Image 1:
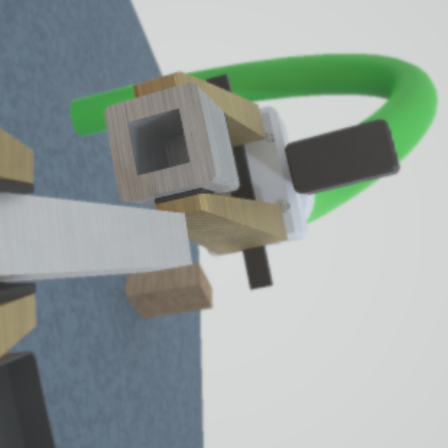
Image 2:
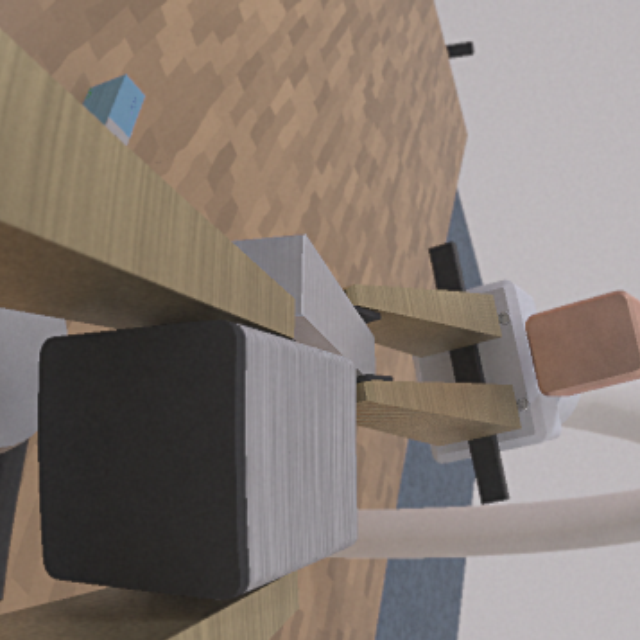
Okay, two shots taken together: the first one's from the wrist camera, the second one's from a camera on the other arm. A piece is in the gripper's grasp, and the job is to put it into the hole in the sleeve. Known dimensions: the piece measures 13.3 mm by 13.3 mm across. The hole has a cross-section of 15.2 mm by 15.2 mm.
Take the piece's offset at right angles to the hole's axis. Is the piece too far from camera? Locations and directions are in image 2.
Yes

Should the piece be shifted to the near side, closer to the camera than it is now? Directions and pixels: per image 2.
Yes

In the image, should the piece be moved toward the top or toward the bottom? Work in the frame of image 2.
Bottom

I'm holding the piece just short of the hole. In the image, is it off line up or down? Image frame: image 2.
up

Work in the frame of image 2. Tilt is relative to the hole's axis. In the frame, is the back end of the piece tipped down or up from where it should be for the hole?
down

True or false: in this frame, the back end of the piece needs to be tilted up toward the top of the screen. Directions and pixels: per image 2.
True

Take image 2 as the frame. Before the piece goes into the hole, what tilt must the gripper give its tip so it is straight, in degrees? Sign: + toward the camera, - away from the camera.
-9°

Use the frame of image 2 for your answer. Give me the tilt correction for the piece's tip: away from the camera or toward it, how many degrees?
Away from the camera, 9°

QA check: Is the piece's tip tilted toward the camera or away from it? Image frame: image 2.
The tip is tilted 9° toward the camera.
